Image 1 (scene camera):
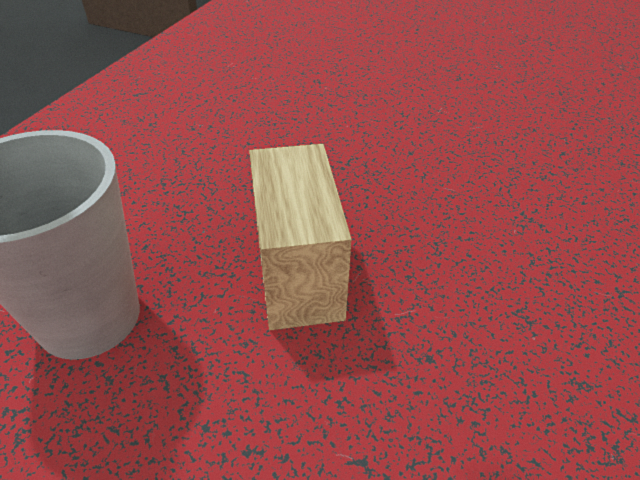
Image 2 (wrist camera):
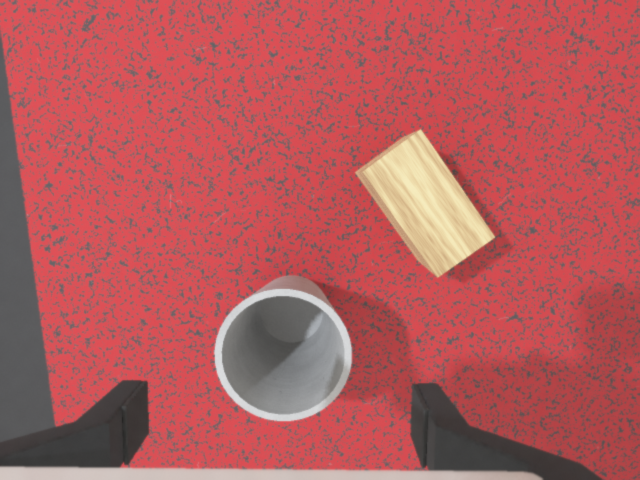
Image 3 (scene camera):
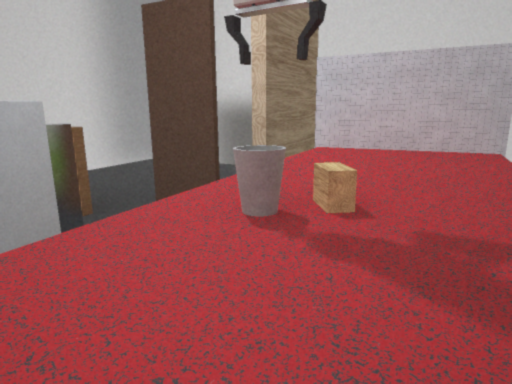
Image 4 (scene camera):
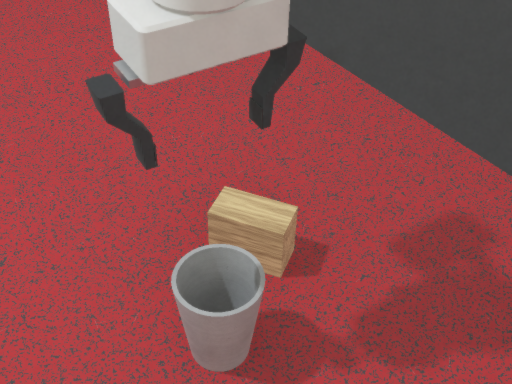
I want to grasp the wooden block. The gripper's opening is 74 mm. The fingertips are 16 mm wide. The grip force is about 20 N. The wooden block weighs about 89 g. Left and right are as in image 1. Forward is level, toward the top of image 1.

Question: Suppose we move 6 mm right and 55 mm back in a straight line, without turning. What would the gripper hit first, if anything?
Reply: Nothing
